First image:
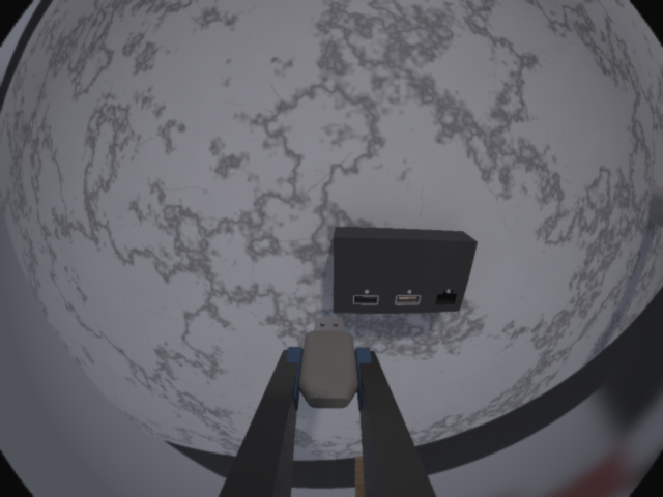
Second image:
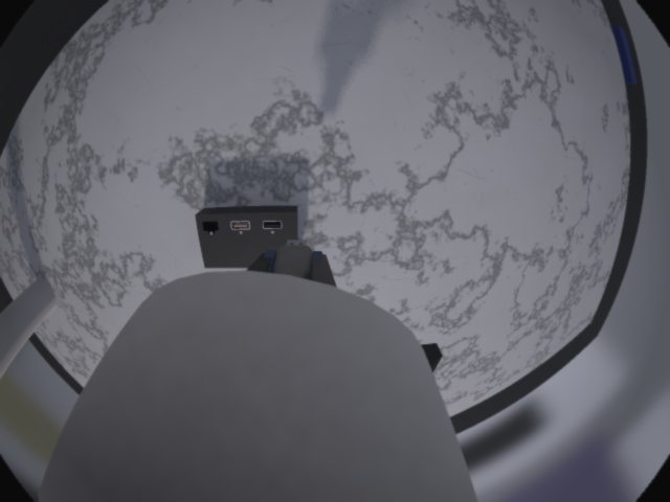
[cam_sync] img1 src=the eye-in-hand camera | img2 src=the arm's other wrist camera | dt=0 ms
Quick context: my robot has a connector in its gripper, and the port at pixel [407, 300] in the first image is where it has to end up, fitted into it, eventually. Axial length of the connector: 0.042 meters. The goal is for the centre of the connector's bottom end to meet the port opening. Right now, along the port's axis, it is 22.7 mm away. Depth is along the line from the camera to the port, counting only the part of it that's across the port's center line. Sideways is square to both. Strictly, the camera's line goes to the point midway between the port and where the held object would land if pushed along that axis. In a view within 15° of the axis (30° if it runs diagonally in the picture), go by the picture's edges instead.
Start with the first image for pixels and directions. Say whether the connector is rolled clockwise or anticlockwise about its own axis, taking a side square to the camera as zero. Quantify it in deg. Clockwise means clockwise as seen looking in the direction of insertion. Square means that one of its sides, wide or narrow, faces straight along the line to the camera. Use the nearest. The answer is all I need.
0°
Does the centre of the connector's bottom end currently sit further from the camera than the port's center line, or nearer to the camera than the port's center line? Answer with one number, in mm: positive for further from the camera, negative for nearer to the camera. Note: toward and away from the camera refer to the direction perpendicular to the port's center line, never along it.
-12.4
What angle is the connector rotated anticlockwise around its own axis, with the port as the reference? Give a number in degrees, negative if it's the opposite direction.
0
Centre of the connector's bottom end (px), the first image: [329, 321]
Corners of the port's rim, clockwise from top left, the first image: [397, 296], [419, 296], [418, 303], [396, 304]
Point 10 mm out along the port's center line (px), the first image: [412, 311]
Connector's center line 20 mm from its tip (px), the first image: [328, 353]
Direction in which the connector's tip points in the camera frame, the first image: [0.00, -0.35, 0.94]
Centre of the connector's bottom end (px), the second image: [297, 243]
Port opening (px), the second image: [240, 225]
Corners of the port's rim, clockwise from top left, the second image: [231, 222], [248, 221], [249, 228], [232, 228]
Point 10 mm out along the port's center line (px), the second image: [236, 230]
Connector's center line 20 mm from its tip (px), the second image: [294, 259]
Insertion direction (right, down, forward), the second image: [-0.11, -0.43, 0.89]
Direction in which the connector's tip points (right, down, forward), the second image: [-0.06, -0.46, 0.89]
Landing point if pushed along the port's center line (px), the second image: [298, 229]
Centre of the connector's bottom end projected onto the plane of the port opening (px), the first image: [331, 293]
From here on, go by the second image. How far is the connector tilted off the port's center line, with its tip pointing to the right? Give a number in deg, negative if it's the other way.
2
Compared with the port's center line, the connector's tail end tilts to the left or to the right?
Left
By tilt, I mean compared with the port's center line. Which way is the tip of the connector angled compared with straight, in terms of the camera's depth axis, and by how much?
Toward the camera, 3°
